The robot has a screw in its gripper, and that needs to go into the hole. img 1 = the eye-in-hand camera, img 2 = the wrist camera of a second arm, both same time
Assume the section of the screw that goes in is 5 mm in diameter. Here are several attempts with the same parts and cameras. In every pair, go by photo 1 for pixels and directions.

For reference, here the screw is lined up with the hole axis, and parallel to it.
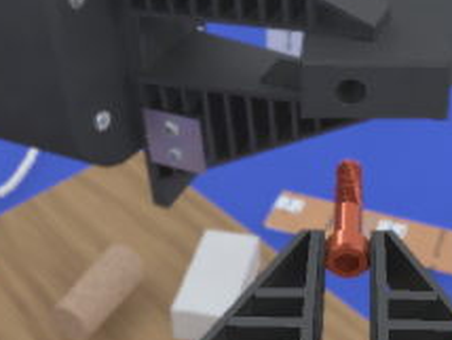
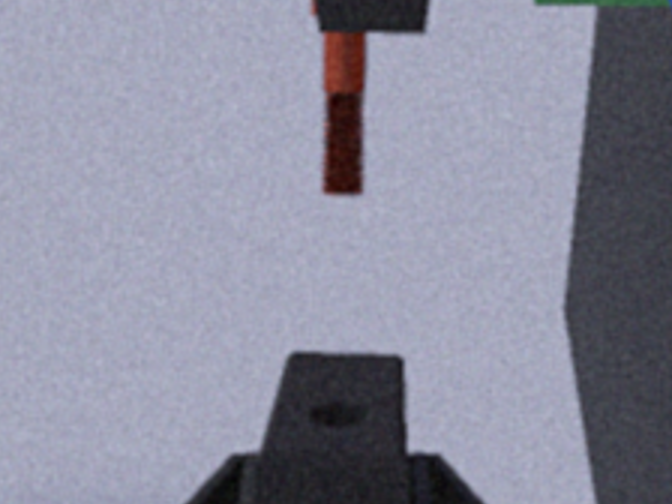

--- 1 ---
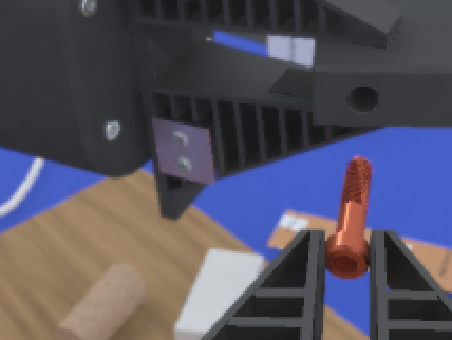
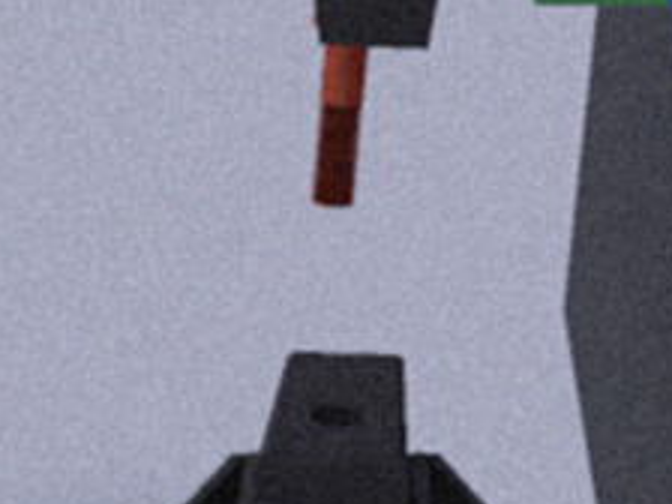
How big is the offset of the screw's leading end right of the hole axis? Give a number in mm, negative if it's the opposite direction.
-0.7
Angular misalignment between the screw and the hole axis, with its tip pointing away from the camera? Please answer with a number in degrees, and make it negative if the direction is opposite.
-4
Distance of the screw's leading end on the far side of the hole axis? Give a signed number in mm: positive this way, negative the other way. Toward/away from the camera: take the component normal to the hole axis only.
-1.1
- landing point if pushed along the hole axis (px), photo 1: (360, 96)
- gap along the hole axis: 23.8 mm

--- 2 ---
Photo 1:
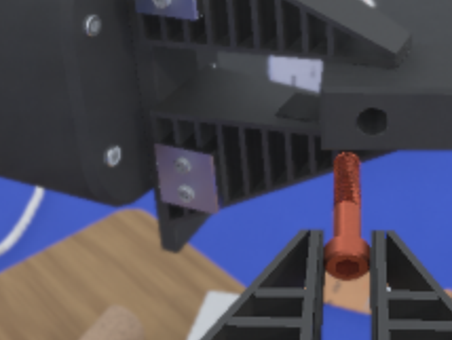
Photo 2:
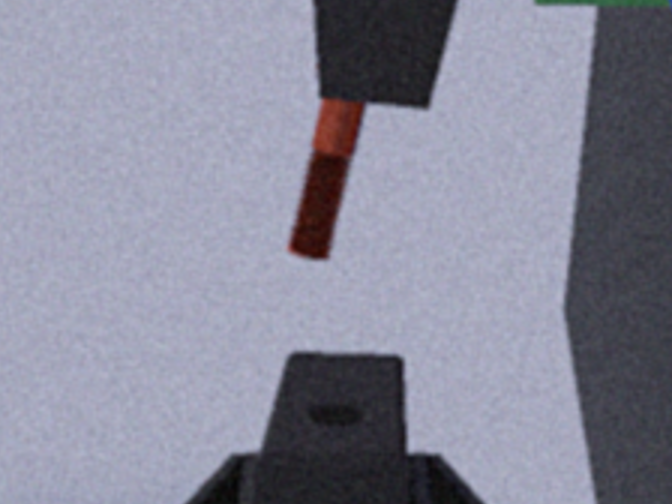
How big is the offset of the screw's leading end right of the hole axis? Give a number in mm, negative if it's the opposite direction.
-5.1
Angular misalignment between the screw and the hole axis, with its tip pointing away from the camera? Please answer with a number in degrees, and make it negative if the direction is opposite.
-13
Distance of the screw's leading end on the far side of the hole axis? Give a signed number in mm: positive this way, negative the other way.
-3.4
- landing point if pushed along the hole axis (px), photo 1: (348, 108)
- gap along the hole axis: 19.1 mm

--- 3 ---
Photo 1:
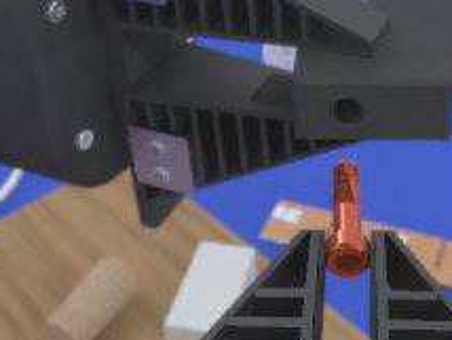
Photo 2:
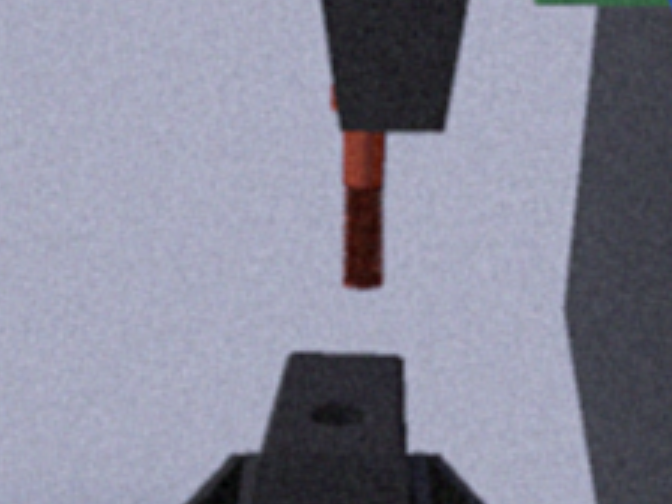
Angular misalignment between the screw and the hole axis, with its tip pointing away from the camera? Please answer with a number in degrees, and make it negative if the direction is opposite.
0
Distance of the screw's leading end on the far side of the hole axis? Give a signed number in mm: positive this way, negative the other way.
+2.4
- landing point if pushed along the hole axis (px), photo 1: (346, 122)
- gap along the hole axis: 14.5 mm

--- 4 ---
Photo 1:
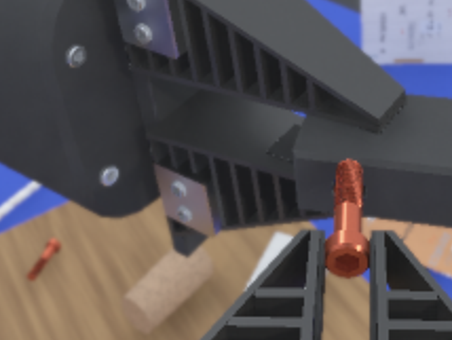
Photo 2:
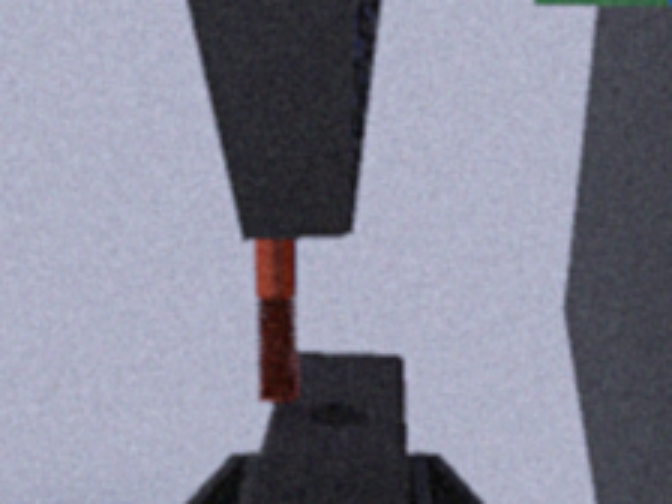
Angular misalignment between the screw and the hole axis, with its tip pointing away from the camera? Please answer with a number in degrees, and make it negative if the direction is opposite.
+5
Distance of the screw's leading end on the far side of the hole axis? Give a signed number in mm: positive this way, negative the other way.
-6.8
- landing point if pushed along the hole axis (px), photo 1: (350, 164)
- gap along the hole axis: 1.3 mm

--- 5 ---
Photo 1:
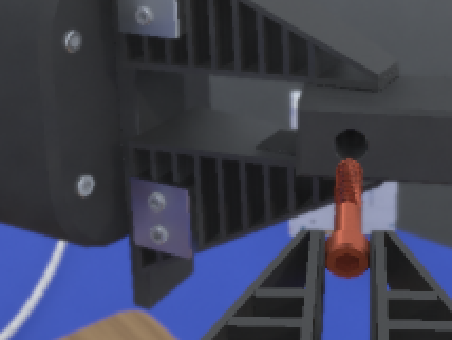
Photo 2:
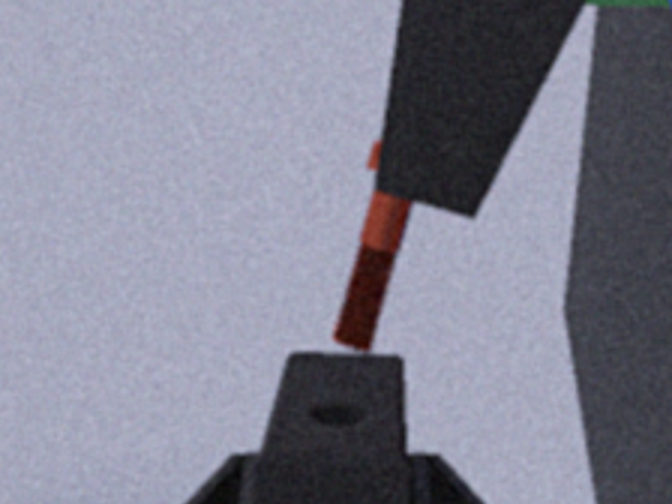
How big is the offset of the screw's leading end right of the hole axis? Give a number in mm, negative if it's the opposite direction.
+0.5
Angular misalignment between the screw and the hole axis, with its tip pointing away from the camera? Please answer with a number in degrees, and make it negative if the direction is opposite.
-14
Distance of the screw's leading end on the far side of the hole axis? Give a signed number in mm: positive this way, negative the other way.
+1.1
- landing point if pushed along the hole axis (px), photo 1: (352, 151)
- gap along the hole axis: 7.8 mm
